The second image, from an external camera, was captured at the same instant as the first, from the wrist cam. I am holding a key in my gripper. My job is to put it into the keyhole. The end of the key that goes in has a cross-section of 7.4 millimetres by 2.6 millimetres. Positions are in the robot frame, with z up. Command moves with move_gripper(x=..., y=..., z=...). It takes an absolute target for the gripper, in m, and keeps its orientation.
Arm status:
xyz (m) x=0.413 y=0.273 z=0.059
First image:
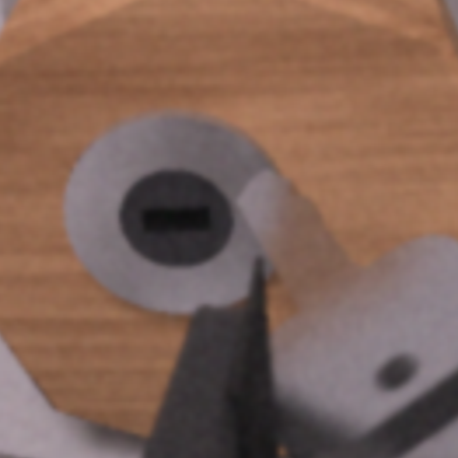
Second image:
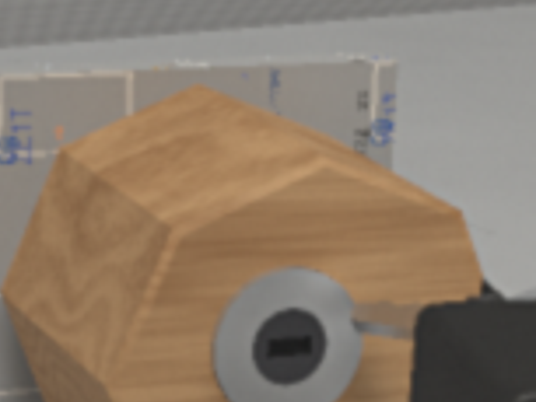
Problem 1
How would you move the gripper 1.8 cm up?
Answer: move_gripper(x=0.413, y=0.273, z=0.077)
